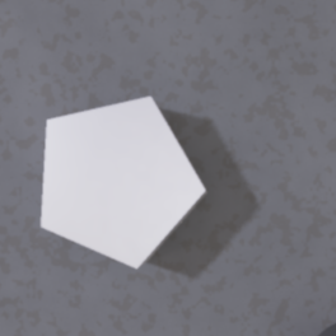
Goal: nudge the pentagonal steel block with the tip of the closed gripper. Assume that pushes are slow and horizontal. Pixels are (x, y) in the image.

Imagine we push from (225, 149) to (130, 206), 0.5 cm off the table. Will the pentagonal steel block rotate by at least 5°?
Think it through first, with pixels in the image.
In the image, it goes mostly left.
The center of mass is at (122, 182).
The push's line passes below the center of mass.
Pushing left, below the center of mass, turns it clockwise.
Answer: Yes
